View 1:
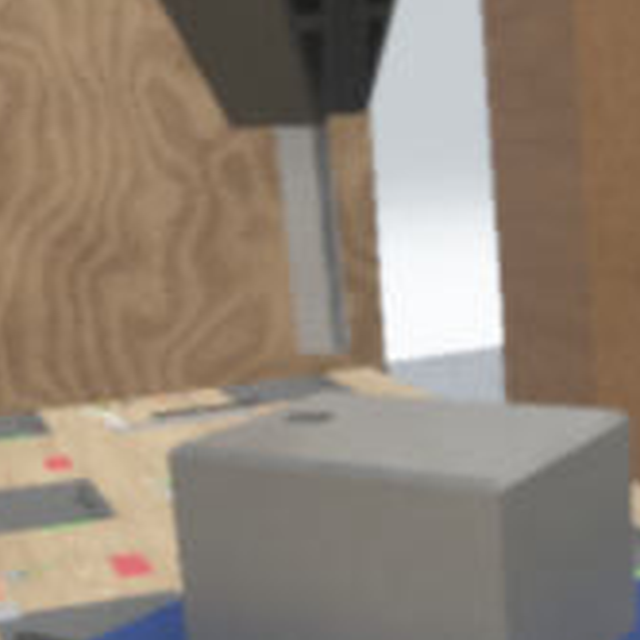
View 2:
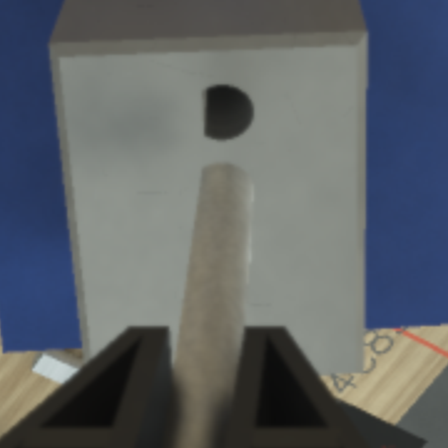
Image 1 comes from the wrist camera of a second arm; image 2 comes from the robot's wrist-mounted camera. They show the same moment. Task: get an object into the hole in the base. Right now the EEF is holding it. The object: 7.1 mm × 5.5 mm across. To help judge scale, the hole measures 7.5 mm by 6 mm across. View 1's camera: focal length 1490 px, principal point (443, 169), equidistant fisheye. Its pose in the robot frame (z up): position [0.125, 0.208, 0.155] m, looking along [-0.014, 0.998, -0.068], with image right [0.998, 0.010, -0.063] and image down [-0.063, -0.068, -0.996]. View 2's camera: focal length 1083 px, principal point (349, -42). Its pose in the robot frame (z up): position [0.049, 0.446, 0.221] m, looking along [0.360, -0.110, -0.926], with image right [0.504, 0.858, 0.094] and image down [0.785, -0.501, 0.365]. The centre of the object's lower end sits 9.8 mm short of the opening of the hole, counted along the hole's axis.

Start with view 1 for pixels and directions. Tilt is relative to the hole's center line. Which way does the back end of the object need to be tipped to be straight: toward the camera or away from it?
The back end needs to be tipped away from the camera.
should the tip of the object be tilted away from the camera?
no
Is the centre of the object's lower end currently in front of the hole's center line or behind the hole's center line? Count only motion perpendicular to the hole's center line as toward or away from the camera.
in front
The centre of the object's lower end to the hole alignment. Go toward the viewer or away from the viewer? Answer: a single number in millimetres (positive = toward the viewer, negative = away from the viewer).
-2.4
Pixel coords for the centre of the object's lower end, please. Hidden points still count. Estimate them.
(324, 351)
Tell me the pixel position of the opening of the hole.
(306, 418)
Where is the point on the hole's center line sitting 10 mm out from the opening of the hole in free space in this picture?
(301, 348)
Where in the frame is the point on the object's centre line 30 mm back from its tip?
(302, 134)
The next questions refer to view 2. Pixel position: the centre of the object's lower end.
(222, 188)
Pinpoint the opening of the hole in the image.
(222, 112)
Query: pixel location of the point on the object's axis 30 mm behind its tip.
(200, 387)
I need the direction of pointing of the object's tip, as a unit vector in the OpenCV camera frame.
[-0.05, -0.37, 0.93]
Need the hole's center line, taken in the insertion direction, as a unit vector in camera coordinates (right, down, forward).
[-0.09, -0.37, 0.93]
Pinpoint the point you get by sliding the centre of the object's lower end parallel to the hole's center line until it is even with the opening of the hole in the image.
(223, 142)
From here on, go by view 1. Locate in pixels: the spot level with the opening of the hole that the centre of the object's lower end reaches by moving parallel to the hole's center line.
(329, 420)
